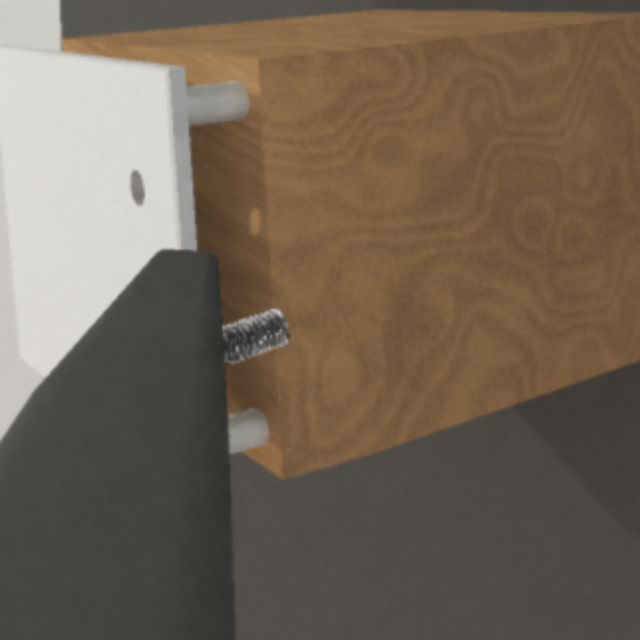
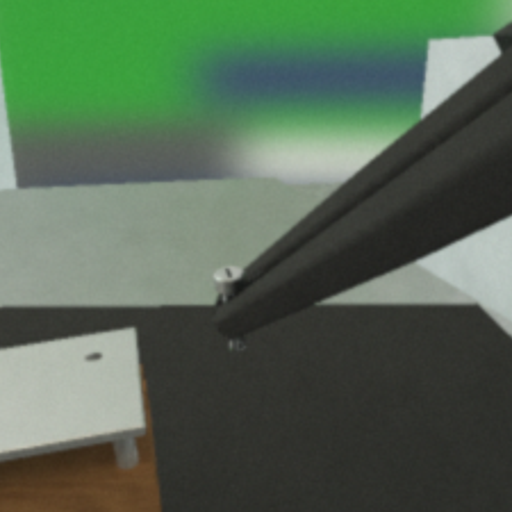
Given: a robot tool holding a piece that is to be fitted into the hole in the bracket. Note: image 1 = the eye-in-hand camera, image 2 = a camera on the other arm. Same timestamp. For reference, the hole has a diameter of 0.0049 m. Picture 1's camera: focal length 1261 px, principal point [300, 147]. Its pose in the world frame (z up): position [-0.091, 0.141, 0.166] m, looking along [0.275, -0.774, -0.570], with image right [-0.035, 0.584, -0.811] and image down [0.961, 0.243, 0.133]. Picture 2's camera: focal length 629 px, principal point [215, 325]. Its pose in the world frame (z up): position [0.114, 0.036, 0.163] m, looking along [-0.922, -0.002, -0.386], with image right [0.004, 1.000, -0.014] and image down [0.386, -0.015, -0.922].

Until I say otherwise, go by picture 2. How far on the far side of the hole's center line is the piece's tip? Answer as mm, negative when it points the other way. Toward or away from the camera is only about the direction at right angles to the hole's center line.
-9.0

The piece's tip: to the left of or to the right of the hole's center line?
Right

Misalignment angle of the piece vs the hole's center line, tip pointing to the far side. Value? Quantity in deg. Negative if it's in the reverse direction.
8

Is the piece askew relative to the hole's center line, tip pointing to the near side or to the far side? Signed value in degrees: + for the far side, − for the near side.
8
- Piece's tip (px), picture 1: [281, 325]
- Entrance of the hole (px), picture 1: [137, 188]
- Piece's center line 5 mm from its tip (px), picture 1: [239, 340]
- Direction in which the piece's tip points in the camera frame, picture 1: [0.86, -0.25, 0.44]
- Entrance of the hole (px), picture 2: [93, 357]
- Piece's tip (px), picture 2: [237, 346]
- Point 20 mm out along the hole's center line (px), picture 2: [79, 288]
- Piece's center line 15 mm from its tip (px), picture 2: [231, 297]
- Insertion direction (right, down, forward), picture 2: [0.11, 0.91, 0.40]
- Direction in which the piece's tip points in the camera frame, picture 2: [0.12, 0.85, 0.52]
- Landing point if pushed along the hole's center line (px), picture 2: [237, 348]
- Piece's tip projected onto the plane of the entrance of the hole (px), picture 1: [284, 325]

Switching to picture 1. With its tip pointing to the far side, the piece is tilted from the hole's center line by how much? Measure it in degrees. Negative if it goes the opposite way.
-4
